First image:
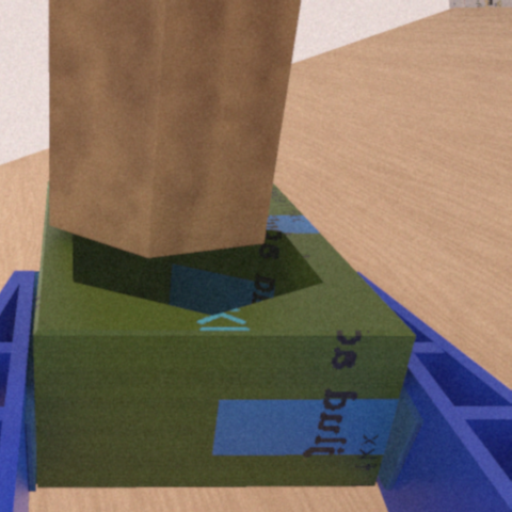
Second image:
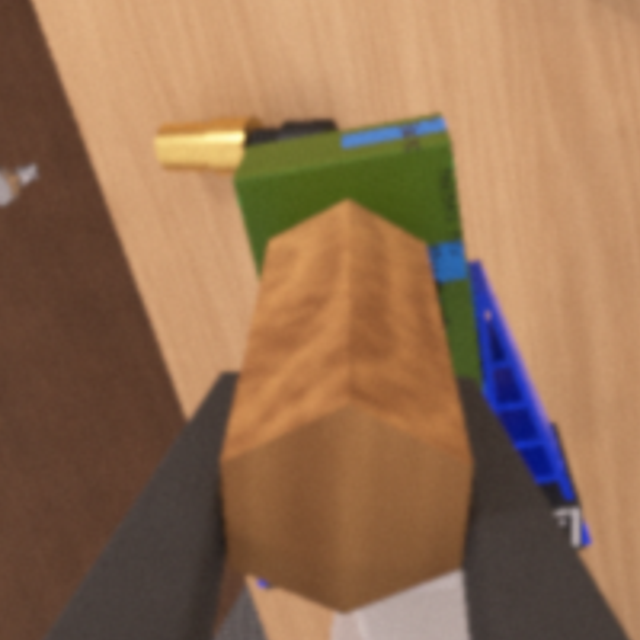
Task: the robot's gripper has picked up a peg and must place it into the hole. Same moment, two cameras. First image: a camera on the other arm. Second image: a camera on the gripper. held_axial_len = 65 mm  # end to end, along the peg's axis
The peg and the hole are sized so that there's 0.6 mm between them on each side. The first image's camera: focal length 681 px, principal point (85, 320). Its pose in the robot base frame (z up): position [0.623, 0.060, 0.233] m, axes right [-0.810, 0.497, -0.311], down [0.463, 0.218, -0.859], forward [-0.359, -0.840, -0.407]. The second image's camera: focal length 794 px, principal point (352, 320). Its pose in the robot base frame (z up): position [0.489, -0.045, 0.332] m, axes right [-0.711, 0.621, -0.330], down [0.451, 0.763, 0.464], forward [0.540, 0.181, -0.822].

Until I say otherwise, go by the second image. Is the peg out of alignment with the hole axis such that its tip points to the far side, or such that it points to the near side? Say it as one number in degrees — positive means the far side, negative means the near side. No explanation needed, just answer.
0

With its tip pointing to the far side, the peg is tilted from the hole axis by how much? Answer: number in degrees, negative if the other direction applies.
0

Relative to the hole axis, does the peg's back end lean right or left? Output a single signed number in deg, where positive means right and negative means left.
+1

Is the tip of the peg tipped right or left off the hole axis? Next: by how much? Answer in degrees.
1° left

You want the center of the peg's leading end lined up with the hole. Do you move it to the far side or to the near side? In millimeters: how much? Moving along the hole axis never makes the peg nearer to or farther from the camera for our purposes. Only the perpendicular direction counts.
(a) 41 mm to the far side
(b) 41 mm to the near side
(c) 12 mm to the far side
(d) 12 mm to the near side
c

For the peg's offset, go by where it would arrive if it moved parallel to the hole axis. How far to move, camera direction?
12 mm away from the camera.

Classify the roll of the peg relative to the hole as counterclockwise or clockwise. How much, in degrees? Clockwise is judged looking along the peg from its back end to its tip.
11° clockwise

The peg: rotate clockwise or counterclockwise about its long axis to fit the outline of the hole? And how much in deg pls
11° counterclockwise
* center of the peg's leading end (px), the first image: (159, 213)
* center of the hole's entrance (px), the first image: (187, 254)
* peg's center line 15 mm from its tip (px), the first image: (167, 111)
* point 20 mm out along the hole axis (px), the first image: (201, 101)
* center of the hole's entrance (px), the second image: (369, 331)
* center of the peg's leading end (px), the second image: (346, 282)
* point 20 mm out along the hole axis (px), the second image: (371, 385)
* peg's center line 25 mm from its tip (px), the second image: (346, 349)
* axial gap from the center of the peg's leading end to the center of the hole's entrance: 2 mm
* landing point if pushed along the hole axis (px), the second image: (346, 279)
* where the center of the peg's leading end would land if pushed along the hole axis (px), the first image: (158, 223)

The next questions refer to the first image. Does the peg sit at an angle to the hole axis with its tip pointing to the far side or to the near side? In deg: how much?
1° to the far side

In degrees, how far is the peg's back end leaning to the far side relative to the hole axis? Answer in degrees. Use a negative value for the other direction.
-1
